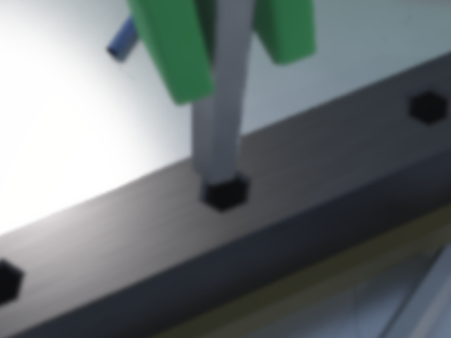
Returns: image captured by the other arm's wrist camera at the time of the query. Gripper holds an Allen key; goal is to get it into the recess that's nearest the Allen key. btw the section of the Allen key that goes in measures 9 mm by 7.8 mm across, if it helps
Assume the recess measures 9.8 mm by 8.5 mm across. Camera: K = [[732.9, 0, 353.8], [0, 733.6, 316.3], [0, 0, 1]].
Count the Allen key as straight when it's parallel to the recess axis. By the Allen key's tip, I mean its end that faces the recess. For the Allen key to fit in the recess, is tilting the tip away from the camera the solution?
No

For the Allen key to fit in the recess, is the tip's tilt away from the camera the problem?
Yes

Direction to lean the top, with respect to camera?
Away from the camera.

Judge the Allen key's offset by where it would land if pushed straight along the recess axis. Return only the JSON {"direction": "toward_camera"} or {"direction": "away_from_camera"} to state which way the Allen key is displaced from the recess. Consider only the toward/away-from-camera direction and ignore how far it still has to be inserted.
{"direction": "toward_camera"}

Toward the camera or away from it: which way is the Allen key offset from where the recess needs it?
Toward

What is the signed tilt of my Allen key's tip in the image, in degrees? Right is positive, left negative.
-8°

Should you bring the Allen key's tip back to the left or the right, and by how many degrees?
The right, 8°

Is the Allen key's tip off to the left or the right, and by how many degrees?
The left, 8°
